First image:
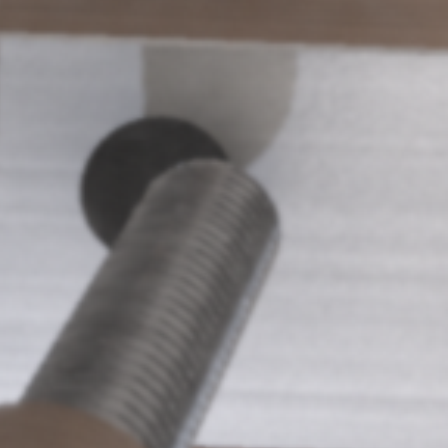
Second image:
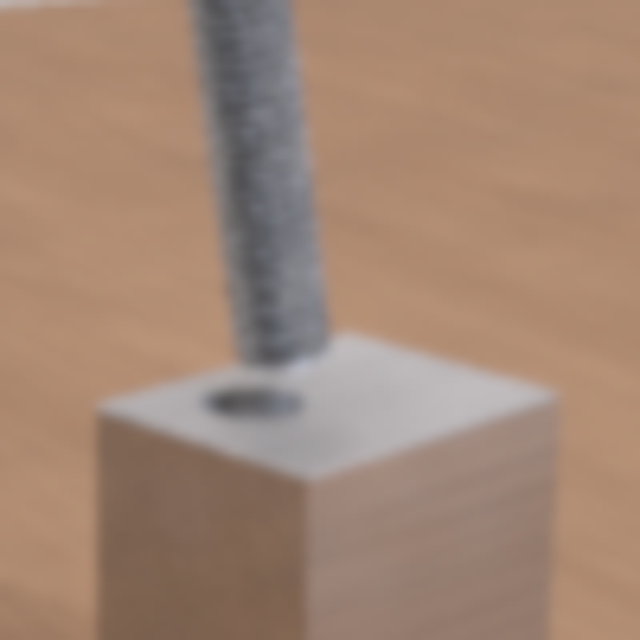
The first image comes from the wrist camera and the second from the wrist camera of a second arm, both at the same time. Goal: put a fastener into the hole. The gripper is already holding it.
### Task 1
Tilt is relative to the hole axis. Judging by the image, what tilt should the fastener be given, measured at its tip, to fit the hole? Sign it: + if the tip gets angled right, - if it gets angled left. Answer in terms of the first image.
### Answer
-14.7°
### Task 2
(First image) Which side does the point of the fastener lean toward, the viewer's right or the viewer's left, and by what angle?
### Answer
The viewer's right, 14.7°
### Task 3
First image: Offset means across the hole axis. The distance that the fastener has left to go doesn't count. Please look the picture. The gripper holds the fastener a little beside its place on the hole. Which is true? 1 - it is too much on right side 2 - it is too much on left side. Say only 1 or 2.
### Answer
1
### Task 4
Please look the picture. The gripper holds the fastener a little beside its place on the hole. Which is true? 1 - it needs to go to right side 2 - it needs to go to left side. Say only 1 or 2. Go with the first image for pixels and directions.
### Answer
2
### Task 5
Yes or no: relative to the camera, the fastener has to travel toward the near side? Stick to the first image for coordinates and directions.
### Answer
Yes
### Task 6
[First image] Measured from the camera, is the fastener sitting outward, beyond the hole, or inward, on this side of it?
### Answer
Outward
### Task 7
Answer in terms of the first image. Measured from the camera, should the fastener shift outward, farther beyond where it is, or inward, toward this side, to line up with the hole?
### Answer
Inward
